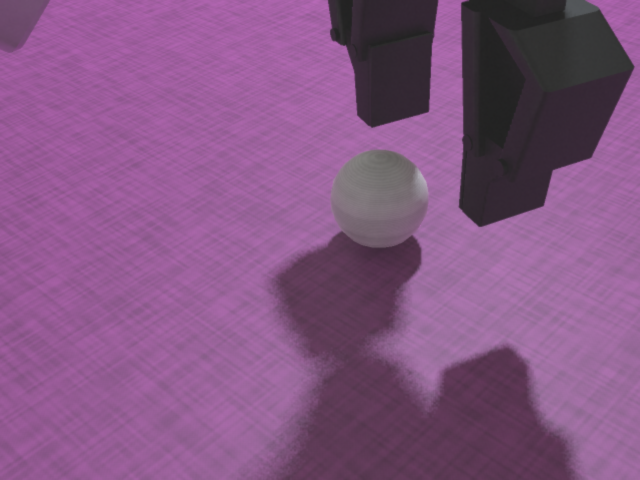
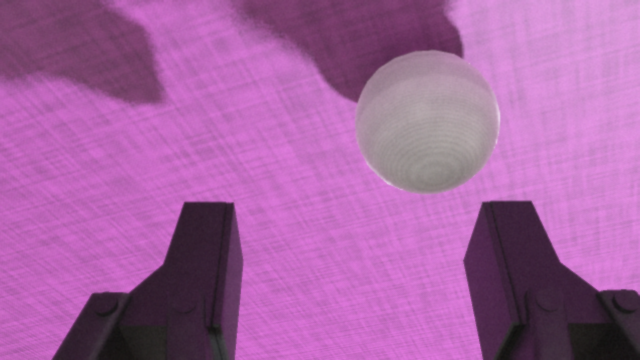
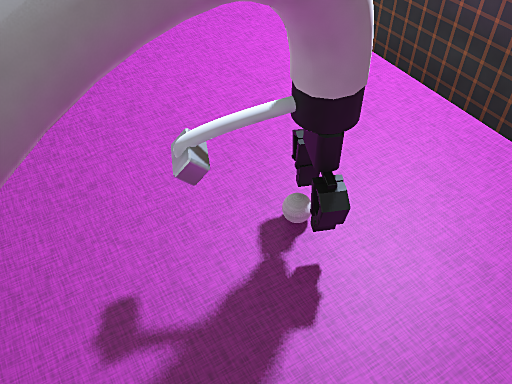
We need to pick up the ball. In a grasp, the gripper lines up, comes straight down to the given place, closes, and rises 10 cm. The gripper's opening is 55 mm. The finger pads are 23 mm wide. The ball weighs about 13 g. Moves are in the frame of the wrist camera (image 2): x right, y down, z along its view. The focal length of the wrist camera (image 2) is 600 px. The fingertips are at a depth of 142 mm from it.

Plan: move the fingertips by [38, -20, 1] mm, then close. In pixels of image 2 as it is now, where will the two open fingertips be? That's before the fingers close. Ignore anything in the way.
[401, 146] and [631, 146]

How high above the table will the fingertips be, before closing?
24 mm

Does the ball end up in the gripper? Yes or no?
No

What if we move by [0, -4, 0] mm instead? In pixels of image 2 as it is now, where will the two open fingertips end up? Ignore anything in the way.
[239, 217] and [471, 216]

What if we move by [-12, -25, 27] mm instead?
[210, 135] and [405, 135]

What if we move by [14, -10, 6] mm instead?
[298, 189] and [521, 188]
